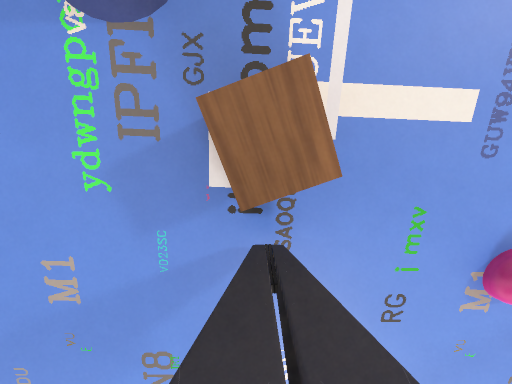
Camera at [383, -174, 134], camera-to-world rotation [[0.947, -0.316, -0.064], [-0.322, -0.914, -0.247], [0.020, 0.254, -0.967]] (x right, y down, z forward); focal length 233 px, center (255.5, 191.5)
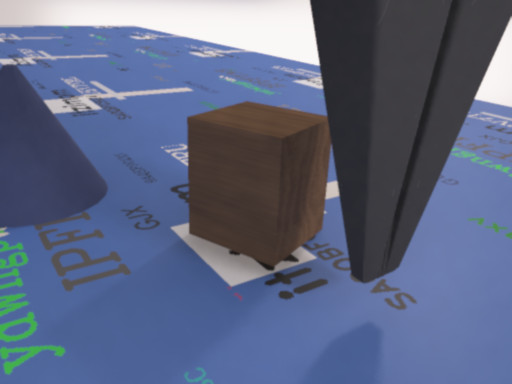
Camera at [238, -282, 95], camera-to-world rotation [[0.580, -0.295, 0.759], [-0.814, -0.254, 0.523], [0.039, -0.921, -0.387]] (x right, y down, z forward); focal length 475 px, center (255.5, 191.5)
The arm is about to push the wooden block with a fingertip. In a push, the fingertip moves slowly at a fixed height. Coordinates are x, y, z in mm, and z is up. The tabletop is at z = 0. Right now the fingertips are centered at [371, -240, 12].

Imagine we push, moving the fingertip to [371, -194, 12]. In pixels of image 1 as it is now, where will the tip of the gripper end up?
[241, 173]

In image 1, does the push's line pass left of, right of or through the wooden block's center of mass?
Left of it

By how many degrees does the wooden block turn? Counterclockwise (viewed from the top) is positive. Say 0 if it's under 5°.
-19

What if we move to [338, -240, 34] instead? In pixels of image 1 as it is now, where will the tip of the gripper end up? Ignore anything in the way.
[208, 289]

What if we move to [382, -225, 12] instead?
[278, 220]
